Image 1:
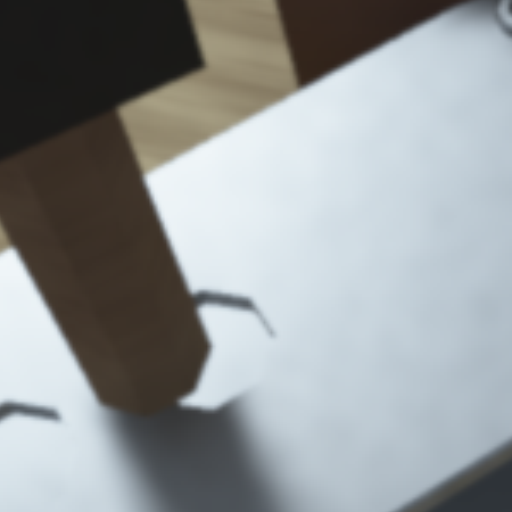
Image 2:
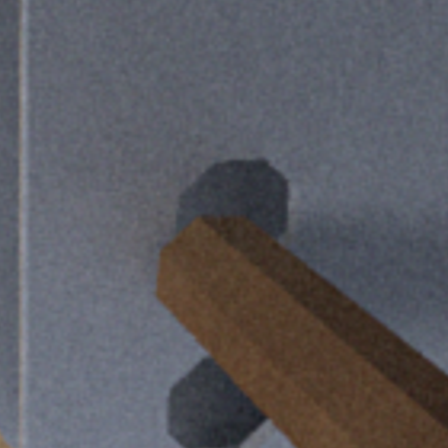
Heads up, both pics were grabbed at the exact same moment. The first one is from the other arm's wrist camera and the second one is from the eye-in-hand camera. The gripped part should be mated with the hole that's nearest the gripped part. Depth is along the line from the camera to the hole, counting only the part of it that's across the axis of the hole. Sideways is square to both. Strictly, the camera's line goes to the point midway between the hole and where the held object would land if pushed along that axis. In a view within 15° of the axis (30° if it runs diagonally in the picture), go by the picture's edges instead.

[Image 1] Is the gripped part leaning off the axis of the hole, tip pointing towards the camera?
No
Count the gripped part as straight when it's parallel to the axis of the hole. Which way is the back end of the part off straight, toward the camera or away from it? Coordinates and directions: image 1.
Toward the camera, by 5°.
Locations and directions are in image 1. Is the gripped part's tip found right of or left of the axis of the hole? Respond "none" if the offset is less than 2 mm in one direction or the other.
Left
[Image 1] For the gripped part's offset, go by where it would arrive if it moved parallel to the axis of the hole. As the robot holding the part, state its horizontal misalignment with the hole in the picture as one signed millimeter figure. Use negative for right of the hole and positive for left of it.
+5 mm
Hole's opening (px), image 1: x=206, y=348
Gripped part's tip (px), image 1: x=146, y=355
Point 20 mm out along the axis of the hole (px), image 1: x=161, y=235
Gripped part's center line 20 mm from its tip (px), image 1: x=101, y=260
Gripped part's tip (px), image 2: x=214, y=271
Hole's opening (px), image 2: x=237, y=219
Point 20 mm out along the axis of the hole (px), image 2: x=307, y=289
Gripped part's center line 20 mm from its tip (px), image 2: x=300, y=351
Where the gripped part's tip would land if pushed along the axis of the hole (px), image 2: x=212, y=269
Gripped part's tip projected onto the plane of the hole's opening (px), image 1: x=148, y=358
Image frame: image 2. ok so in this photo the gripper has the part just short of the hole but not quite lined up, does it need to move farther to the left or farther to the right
farther to the right
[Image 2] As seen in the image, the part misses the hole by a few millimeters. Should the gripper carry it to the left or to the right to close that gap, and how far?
To the right, 2 mm
